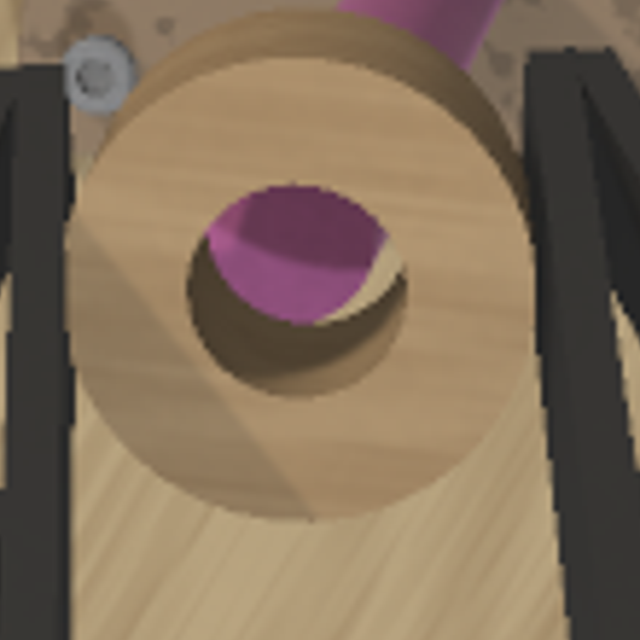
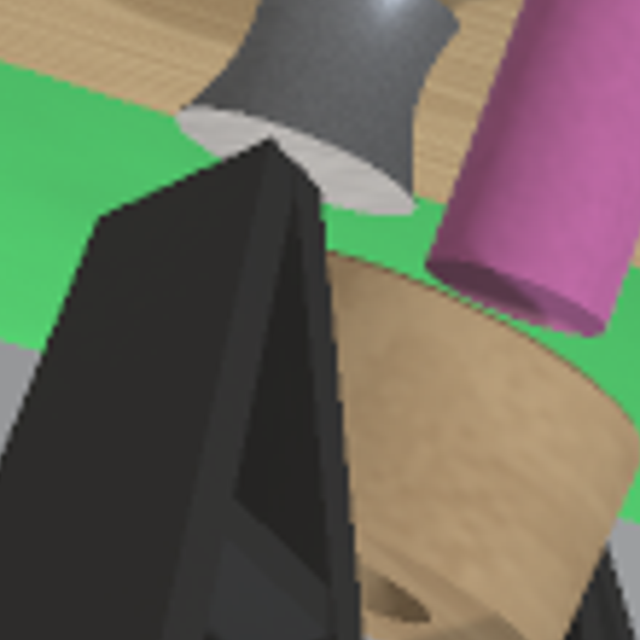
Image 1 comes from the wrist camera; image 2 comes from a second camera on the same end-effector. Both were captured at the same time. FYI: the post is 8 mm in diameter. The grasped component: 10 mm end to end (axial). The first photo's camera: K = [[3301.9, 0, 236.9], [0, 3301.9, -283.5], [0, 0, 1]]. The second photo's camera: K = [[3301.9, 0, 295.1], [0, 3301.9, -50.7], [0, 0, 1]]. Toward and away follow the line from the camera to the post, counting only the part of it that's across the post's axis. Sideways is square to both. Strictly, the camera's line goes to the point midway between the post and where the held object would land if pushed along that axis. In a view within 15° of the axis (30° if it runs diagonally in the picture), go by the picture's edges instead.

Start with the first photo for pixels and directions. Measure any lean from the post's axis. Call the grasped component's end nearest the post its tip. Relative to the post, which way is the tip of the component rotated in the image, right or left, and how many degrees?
Left, 5.4 degrees

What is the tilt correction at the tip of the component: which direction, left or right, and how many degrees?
Right, 5.4°

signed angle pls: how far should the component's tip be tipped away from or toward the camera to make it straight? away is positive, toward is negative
-3.8°

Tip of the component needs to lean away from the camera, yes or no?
No

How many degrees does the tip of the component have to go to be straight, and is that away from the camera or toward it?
3.8°, toward the camera

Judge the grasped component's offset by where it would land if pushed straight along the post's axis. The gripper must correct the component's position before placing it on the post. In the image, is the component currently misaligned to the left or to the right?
To the right

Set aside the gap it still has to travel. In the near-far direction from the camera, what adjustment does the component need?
Move it farther from the camera.
